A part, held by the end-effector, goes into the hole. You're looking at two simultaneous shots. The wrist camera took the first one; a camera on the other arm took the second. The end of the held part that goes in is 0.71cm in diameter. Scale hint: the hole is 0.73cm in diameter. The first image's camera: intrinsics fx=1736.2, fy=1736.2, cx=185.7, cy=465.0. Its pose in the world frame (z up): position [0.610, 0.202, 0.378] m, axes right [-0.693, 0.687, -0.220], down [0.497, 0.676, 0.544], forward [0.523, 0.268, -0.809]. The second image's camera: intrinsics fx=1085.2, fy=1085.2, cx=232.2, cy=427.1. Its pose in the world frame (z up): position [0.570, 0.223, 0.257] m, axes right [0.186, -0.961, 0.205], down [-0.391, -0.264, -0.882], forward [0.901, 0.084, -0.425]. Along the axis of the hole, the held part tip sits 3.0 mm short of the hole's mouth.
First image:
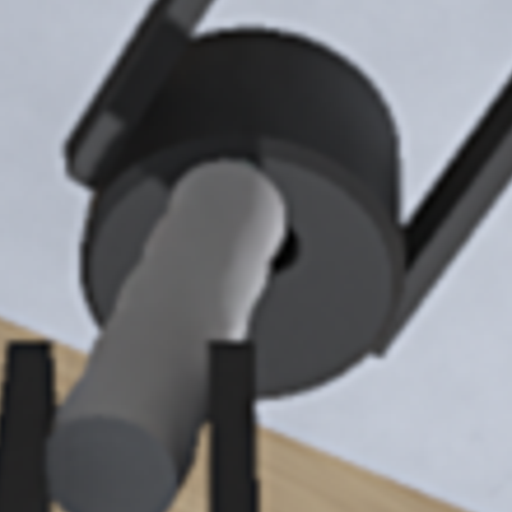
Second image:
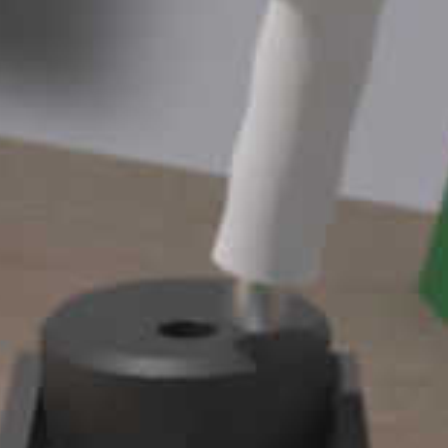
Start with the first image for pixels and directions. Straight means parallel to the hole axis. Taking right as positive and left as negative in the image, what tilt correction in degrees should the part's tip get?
-8°

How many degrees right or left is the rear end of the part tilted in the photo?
8° left.

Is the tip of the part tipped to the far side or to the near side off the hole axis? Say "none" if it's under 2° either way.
far side

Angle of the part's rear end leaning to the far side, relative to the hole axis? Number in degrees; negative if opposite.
-10

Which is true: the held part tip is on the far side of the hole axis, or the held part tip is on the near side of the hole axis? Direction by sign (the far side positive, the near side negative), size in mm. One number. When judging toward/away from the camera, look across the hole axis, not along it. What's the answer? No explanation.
-9.0

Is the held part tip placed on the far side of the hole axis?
no

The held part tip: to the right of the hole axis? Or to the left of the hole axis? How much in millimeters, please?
left, 3.4 mm
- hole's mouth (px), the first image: (266, 247)
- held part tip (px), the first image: (238, 191)
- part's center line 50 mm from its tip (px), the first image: (126, 436)
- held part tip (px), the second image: (252, 320)
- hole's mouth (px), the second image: (188, 328)
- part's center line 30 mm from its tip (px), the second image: (316, 48)
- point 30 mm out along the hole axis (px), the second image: (183, 64)
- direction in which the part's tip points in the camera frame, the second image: [-0.21, 0.87, 0.45]
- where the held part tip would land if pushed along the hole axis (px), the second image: (251, 345)
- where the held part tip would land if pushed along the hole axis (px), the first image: (240, 175)

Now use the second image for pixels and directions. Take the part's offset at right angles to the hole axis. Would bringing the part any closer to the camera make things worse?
Yes

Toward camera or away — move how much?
6.1 mm away from the camera.

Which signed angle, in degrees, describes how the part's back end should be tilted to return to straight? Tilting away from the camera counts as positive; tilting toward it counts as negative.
+4°

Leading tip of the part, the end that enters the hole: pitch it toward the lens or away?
Toward the lens

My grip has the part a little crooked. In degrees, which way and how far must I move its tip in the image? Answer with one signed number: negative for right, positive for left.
-12°
